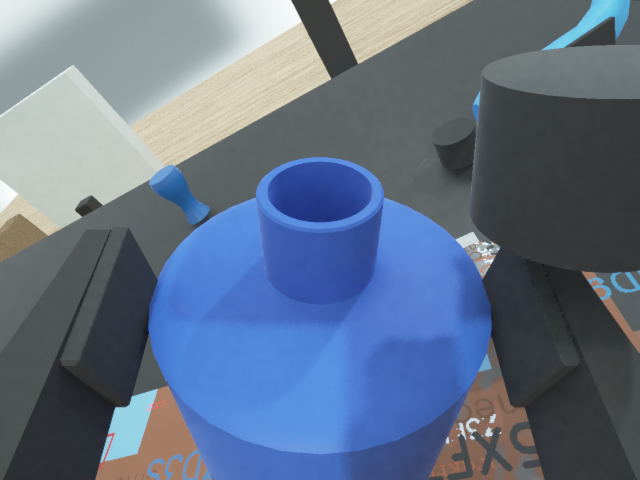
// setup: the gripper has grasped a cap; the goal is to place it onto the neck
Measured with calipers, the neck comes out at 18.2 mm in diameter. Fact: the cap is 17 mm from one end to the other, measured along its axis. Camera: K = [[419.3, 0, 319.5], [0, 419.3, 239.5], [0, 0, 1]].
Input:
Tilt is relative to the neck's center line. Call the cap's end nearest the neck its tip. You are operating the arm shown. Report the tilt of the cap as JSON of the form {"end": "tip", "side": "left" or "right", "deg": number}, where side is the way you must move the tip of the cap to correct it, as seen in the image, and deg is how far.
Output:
{"end": "tip", "side": "left", "deg": 8.9}
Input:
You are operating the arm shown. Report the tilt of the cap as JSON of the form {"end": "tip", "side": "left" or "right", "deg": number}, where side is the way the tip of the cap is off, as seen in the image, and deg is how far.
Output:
{"end": "tip", "side": "right", "deg": 8.9}
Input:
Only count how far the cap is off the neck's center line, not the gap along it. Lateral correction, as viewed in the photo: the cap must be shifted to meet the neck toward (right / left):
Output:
Left
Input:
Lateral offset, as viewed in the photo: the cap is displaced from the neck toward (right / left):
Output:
Right
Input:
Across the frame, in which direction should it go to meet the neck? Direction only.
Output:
left
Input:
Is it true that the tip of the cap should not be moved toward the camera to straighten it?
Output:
Yes
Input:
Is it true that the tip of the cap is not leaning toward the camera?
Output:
No
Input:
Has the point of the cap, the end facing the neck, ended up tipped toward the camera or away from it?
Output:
Toward the camera
